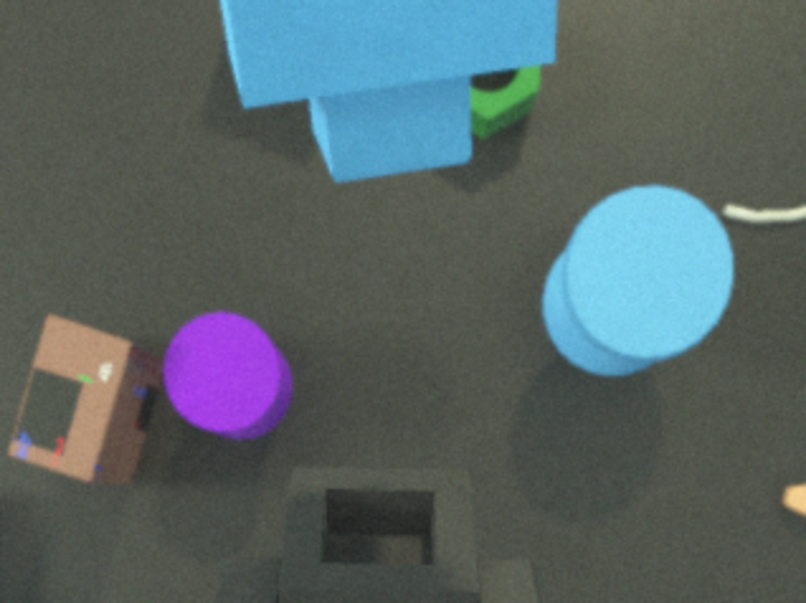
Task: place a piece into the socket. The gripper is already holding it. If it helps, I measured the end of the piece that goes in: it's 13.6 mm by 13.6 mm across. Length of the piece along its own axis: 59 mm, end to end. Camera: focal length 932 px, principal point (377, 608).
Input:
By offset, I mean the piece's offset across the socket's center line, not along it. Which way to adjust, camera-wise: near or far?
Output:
Near.
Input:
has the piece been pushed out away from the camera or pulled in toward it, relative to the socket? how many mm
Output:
pushed out away from the camera, 2 mm
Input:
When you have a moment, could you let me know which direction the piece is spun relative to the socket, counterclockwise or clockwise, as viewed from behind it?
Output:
Counterclockwise
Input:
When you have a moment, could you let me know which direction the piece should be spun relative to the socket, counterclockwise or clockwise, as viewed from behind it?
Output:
Clockwise
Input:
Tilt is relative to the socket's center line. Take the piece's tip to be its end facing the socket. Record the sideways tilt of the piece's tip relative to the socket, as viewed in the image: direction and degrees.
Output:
Right, 5°
